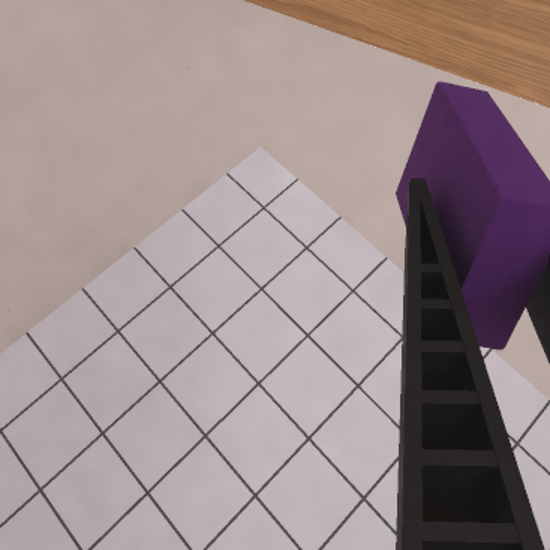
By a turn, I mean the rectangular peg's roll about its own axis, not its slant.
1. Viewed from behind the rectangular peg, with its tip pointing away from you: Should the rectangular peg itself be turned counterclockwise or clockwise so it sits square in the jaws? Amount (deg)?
15° counterclockwise
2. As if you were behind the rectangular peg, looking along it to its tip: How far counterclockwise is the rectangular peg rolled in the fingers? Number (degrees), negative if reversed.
-15
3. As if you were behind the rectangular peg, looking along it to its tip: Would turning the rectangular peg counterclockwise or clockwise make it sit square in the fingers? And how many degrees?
15° counterclockwise
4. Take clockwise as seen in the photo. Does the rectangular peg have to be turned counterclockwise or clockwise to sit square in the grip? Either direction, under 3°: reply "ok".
counterclockwise
